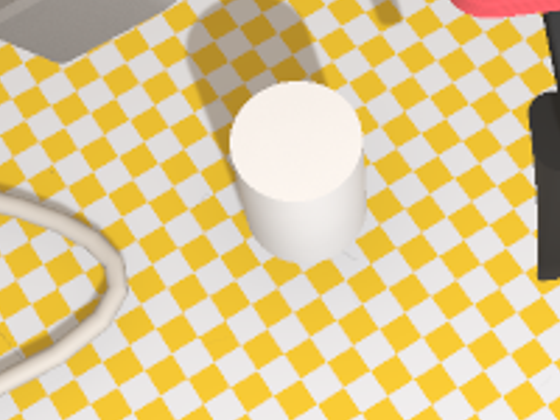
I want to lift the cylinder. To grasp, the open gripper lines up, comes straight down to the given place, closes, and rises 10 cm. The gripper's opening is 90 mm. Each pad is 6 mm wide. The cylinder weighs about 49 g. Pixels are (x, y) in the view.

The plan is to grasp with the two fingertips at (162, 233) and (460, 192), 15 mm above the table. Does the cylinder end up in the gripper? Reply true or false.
true
